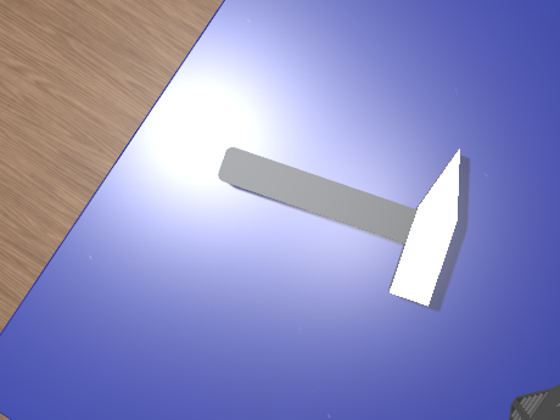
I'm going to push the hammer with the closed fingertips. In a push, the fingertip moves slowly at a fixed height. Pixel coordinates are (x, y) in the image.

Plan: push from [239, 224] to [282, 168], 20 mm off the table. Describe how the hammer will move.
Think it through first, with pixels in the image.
In the image, it goes mostly up.
The center of mass is at [419, 235].
The push's line passes left of the center of mass.
Pushing up, left of the center of mass, turns it clockwise.
Answer: It slides, and turns clockwise by about 15° (seen from above).
